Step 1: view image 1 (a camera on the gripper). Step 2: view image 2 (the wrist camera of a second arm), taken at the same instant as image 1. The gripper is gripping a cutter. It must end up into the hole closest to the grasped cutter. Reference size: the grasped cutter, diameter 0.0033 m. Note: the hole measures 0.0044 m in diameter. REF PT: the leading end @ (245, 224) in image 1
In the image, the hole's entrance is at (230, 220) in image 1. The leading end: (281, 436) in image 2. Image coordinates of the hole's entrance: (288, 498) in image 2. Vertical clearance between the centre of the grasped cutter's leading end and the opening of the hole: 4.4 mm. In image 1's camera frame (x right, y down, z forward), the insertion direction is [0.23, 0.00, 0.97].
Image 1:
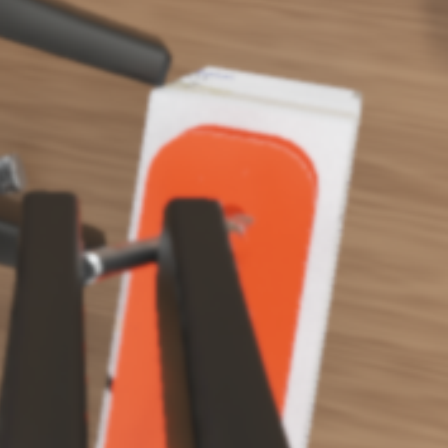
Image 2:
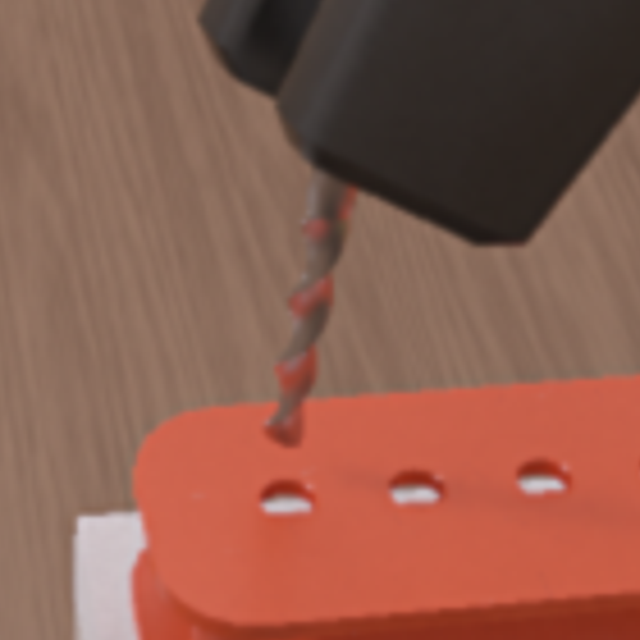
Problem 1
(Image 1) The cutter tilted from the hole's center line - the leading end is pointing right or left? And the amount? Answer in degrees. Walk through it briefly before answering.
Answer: Leading end at (245, 224)
50 mm back along its center line: (88, 267)
If it were straight, that would be at (198, 298)
The difference has a component of 112.3 px left
At about 9.49 px/mm, that's 112.3 / 9.49 = 11.8 mm
Its tail end leans asin(11.8 / 50) = 14° that way, so its leading end points right
So: Right, 14°
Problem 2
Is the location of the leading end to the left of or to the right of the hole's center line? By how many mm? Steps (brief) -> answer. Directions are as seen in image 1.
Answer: Leading end at (245, 224), hole at (230, 220)
Gap along the axis ≈ 4.4 mm
Pushed straight in, it lands at (248, 220)
Its miss has a component of 17.4 px right
Scale that way ≈ 7.27 px/mm
Offset = 17.4 / 7.27 = 2.4 mm
So: Right, 2.4 mm
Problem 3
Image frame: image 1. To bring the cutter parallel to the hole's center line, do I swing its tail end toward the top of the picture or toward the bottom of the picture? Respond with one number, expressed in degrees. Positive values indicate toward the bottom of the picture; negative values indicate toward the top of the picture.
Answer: +3
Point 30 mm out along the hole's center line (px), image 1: (204, 257)
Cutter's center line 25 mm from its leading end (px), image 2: (323, 233)
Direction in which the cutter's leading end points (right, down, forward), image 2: [-0.07, 0.50, 0.86]
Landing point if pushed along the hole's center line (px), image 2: (276, 477)
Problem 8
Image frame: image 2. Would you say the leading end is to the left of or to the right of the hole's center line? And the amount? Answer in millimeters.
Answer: Left, 1.1 mm
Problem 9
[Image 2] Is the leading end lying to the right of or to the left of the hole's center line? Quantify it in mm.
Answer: Left, 1.1 mm
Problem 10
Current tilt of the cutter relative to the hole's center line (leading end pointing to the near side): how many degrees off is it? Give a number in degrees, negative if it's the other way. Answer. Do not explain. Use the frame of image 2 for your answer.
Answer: -14
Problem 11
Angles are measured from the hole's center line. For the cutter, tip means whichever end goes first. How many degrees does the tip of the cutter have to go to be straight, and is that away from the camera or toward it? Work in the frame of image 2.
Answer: 14°, toward the camera
